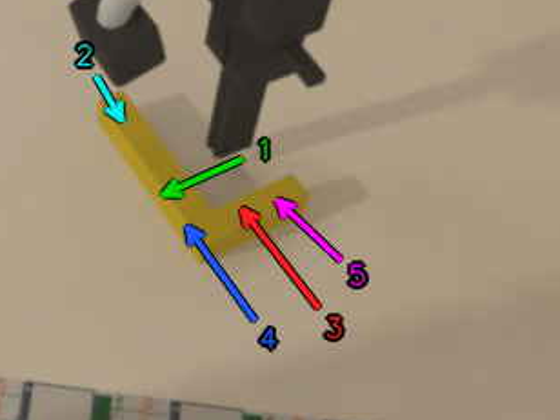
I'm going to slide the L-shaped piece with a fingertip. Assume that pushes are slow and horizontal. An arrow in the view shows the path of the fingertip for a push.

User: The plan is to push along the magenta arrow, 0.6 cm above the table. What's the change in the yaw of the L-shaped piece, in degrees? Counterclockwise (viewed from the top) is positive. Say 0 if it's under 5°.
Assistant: 8
